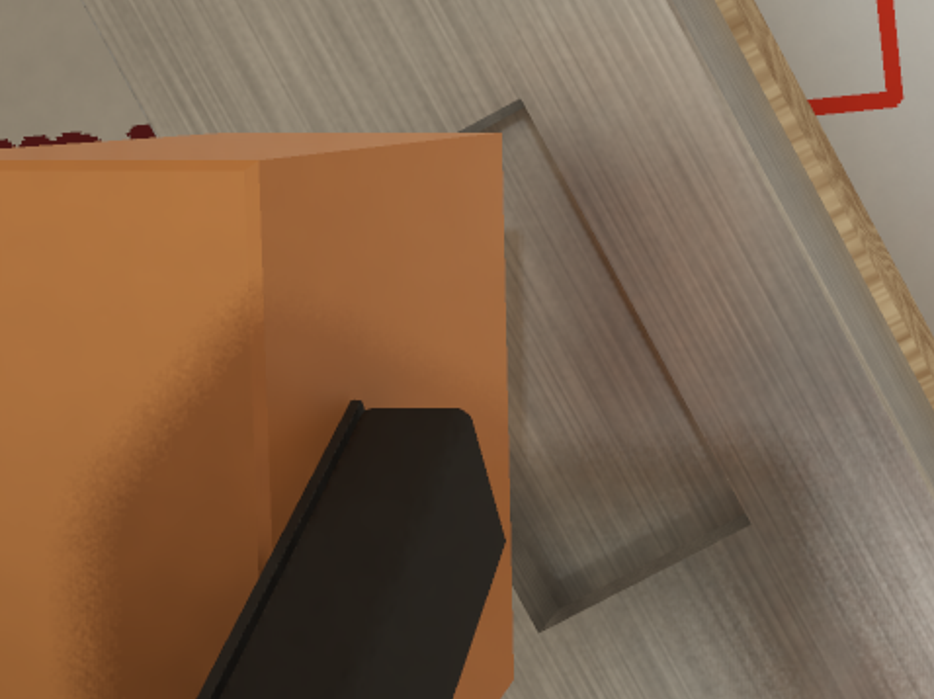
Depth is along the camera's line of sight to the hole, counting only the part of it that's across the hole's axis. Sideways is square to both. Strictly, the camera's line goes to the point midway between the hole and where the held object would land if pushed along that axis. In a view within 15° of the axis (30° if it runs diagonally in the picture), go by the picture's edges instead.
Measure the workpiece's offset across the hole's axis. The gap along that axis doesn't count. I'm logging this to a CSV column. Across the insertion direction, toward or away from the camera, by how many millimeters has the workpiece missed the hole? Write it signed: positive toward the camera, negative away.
-3

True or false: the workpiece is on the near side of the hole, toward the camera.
False

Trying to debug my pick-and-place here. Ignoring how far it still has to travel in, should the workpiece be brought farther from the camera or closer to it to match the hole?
Closer

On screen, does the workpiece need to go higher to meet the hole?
No

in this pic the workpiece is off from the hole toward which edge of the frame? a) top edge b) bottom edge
a

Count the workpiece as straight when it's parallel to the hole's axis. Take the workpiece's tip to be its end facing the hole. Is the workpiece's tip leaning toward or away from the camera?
It's leaning away from the camera.

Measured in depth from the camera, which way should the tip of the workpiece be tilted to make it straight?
Toward the camera

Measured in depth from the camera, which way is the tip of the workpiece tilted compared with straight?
Away from the camera

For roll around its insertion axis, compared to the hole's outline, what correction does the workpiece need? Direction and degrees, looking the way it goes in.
Counterclockwise 28°

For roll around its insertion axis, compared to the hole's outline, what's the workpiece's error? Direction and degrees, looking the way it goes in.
Clockwise 28°
